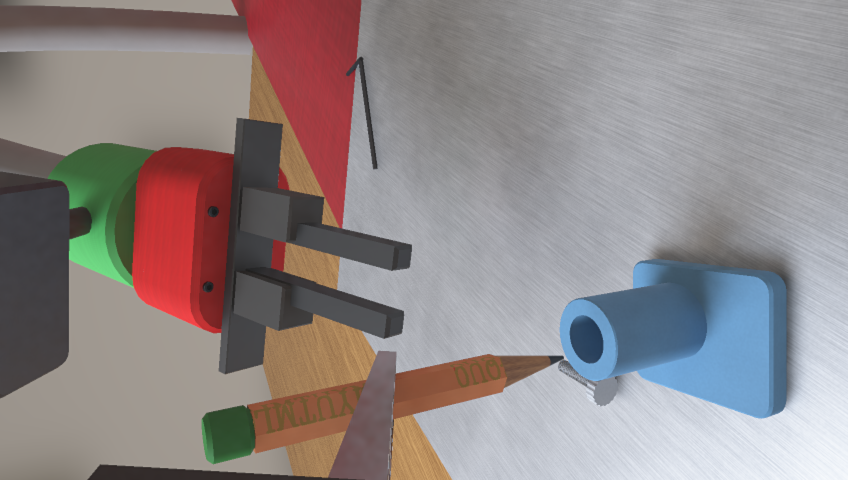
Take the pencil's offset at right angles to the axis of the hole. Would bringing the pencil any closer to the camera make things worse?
Yes
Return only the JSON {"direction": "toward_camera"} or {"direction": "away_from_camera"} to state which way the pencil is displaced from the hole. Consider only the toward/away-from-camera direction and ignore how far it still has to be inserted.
{"direction": "toward_camera"}
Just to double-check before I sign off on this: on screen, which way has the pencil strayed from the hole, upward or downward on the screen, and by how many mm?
Downward, 3.4 mm
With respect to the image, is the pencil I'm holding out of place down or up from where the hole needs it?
down
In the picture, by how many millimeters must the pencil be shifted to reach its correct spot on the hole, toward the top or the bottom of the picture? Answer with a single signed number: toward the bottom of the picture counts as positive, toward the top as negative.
-3.4 mm
